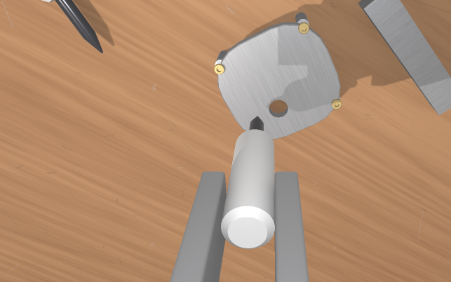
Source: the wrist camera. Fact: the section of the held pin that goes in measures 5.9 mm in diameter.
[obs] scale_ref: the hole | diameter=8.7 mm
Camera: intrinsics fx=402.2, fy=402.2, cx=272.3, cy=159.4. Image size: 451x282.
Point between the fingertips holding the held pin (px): (250, 195)
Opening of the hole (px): (278, 108)
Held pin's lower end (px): (257, 116)
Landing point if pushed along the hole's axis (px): (258, 109)

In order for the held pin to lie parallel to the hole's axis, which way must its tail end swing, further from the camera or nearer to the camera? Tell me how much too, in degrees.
Further, 2.1 degrees

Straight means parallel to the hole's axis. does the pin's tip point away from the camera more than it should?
yes
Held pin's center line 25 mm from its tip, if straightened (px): (255, 144)

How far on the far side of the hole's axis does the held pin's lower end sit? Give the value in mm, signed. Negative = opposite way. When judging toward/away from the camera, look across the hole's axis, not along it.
0

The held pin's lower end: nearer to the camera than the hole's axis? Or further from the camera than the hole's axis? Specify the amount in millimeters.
0 mm
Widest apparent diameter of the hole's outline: 19 px
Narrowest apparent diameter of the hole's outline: 18 px
